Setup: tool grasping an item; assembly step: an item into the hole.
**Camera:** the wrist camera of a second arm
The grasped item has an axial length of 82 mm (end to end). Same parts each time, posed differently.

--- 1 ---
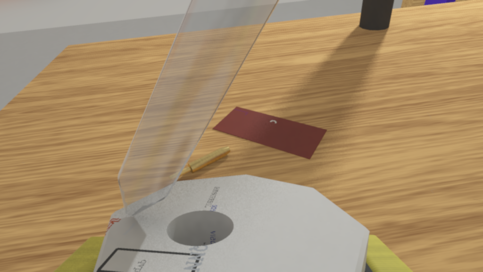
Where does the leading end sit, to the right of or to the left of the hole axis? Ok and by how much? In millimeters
left, 12.5 mm

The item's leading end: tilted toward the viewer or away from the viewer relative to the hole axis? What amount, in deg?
away, 27°
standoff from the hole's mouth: 1.3 mm

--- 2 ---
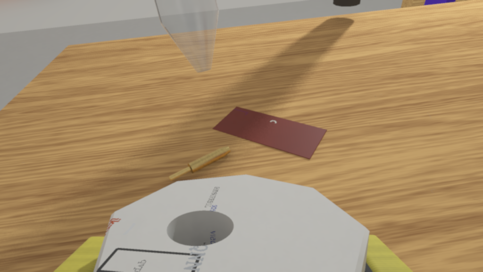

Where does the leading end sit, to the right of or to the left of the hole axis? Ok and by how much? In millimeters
right, 1.3 mm

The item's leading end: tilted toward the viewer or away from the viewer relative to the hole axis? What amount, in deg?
toward, 7°
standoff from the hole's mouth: 28.0 mm

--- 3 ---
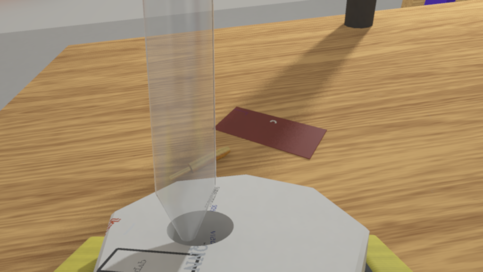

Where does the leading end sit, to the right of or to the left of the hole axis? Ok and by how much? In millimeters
left, 2.2 mm

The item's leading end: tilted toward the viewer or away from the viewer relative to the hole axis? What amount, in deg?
0°
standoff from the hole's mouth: 0.7 mm

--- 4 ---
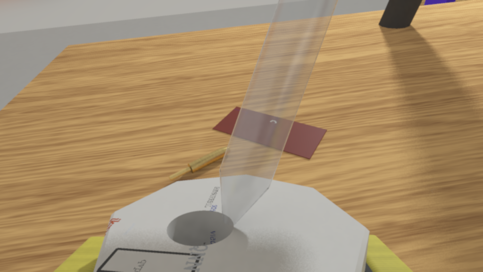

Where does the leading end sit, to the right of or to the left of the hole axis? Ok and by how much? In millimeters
right, 5.1 mm

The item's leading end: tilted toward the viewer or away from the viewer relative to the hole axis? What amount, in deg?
toward, 7°
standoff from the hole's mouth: 1.0 mm

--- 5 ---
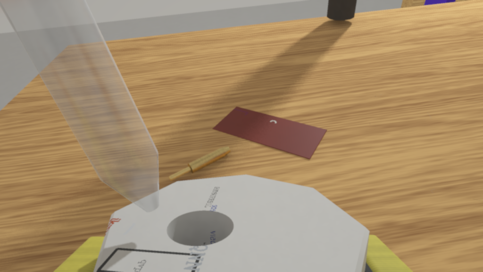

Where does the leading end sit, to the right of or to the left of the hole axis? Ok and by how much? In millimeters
left, 8.2 mm

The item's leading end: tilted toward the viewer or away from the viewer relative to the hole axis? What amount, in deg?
away, 2°
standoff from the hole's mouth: 5.0 mm

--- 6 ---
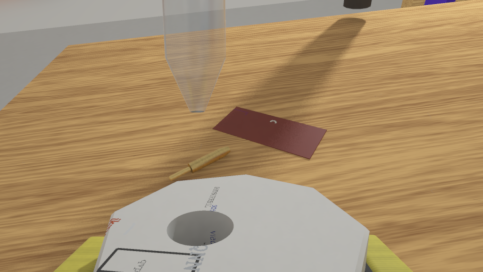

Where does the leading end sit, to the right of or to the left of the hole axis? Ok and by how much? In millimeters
0.0 mm

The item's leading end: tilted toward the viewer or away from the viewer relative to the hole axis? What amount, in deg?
0°
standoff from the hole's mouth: 21.3 mm
